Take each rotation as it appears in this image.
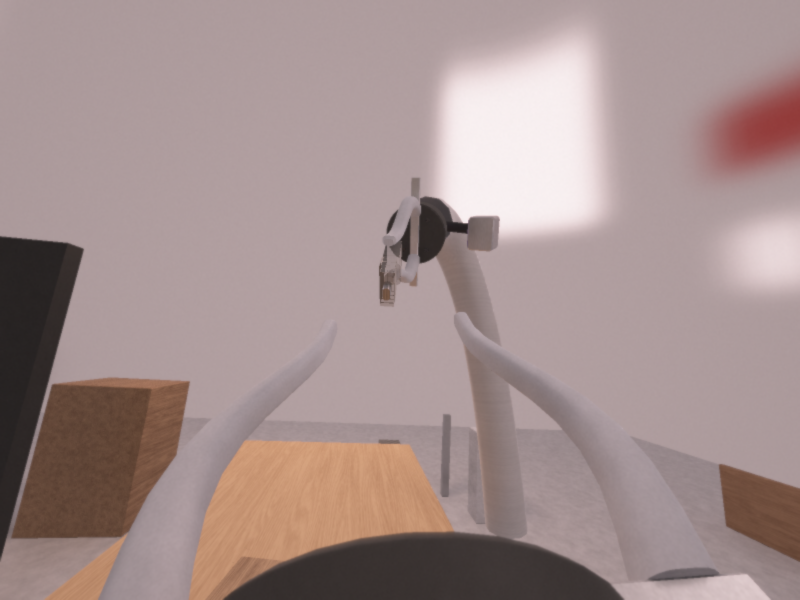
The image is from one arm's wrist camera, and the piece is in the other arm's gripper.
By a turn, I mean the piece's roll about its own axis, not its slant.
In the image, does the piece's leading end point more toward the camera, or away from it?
toward
